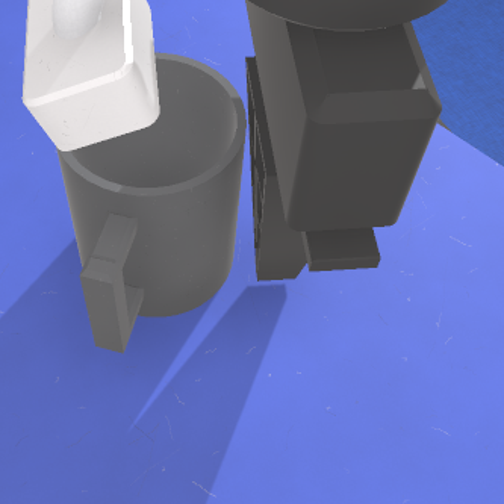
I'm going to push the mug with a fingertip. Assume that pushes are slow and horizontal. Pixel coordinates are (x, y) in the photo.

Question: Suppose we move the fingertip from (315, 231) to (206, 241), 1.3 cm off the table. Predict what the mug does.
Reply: It slides along with almost no turn.

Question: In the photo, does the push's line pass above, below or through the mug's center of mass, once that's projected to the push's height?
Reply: Through it

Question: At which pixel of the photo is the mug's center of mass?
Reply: (150, 211)

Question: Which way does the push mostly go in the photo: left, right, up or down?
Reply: left
